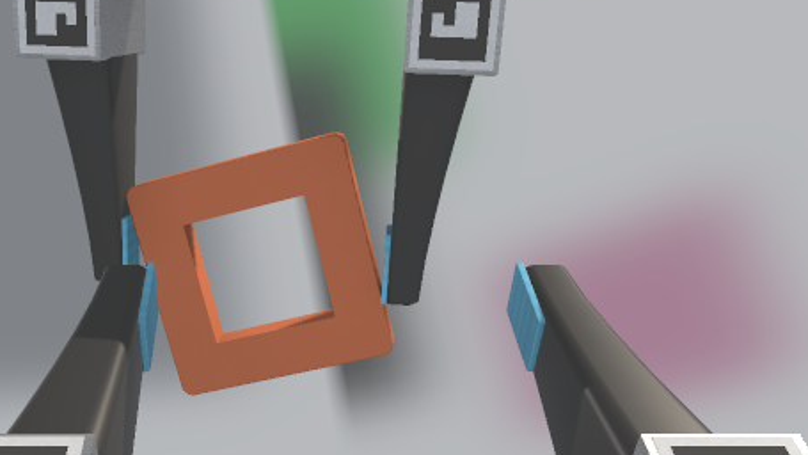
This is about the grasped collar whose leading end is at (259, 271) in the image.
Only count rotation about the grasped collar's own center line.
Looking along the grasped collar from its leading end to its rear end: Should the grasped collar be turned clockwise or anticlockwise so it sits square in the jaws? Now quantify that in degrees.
clockwise, 17 degrees

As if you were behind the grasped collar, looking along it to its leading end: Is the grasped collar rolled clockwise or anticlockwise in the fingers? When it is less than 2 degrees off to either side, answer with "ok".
clockwise

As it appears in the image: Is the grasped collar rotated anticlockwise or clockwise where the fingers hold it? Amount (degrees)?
anticlockwise, 17 degrees
